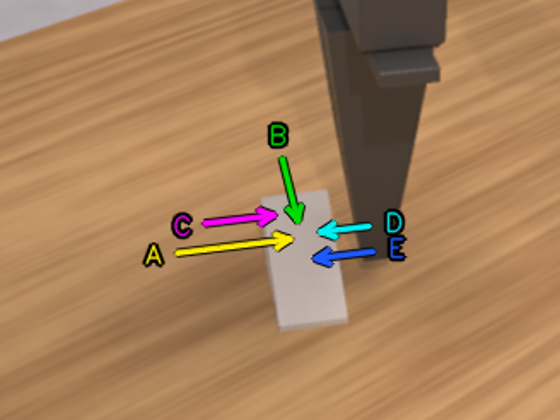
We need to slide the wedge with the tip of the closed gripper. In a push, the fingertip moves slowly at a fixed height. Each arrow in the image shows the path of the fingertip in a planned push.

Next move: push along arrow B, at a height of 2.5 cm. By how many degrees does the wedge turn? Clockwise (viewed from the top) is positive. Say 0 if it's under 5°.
0
